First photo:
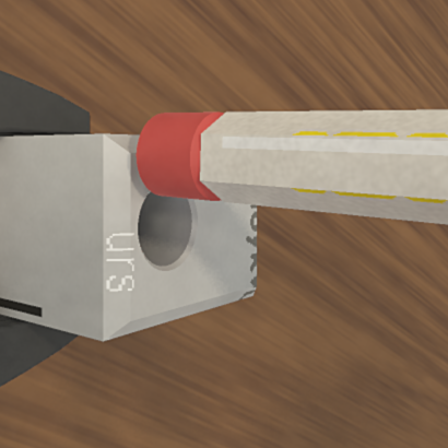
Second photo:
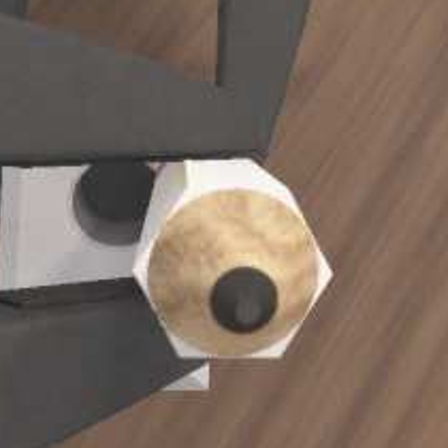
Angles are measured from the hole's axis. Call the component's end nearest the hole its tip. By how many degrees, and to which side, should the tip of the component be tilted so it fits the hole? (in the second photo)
2° to the left
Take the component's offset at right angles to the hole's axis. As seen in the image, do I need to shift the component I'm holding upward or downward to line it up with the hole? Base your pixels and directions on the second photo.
downward
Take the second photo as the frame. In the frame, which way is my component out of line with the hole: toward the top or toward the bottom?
top
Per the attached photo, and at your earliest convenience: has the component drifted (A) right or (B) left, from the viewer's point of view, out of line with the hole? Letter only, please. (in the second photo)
A
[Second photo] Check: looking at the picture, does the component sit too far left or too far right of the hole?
Too far right
